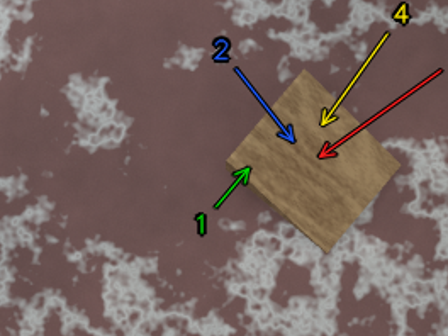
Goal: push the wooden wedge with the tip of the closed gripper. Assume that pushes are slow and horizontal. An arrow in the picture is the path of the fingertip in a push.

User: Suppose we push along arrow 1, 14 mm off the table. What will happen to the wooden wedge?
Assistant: It slides, and turns clockwise by about 10° (seen from above).
